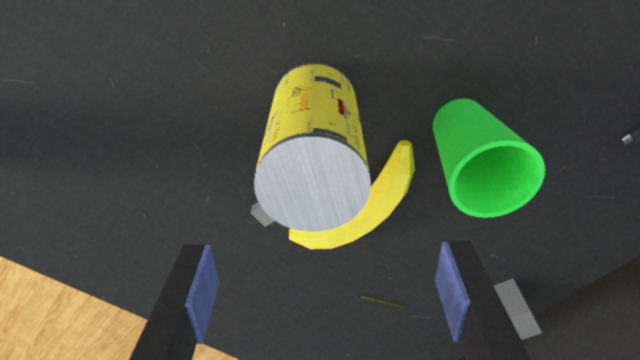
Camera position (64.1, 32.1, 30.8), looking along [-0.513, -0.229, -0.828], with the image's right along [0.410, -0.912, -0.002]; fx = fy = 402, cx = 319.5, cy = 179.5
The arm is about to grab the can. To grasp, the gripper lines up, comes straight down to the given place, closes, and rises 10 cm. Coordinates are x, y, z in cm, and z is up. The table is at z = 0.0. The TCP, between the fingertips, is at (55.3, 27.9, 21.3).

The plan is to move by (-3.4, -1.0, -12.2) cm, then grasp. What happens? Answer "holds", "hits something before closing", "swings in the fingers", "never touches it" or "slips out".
holds

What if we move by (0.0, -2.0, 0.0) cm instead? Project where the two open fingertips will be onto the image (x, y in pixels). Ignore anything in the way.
(270, 280) and (486, 278)

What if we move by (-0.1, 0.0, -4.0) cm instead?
(235, 194) and (413, 191)
